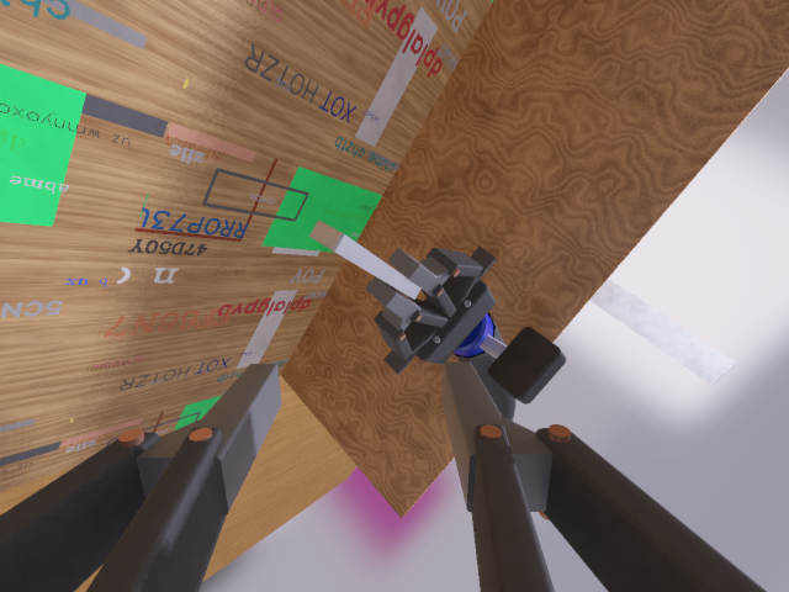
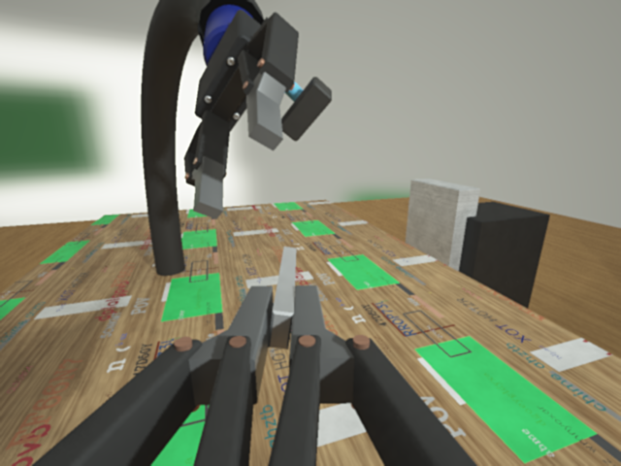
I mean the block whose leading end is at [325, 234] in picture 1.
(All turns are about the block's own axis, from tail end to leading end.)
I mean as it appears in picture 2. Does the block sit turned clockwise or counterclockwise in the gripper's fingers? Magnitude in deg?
Clockwise, 9 degrees
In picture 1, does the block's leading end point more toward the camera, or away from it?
Toward
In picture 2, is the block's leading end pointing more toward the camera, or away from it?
Away
